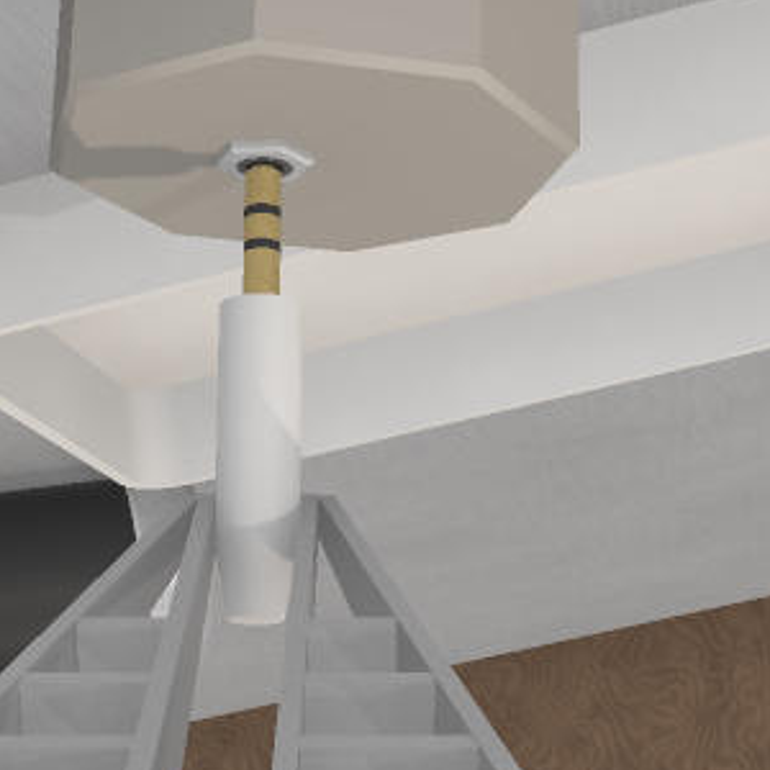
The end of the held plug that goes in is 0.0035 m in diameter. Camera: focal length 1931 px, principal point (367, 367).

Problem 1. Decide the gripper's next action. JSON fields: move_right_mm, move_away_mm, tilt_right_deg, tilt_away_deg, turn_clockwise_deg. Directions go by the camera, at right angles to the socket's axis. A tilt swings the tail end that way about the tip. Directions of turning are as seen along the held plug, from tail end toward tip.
{"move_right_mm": 0.1, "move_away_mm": 0.0, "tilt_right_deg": -1, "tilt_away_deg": 1, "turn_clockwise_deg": 0}
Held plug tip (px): (263, 169)
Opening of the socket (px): (265, 167)
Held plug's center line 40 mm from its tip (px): (256, 580)
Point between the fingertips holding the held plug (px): (259, 515)
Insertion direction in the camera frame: [0.02, -0.96, 0.28]
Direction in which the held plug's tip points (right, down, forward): [0.00, -0.96, 0.30]

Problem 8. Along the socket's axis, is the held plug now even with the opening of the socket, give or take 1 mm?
Yes
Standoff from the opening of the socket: 0.2 mm
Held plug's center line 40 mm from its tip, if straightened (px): (248, 581)
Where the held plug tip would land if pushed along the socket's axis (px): (263, 167)
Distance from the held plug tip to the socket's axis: 0.1 mm
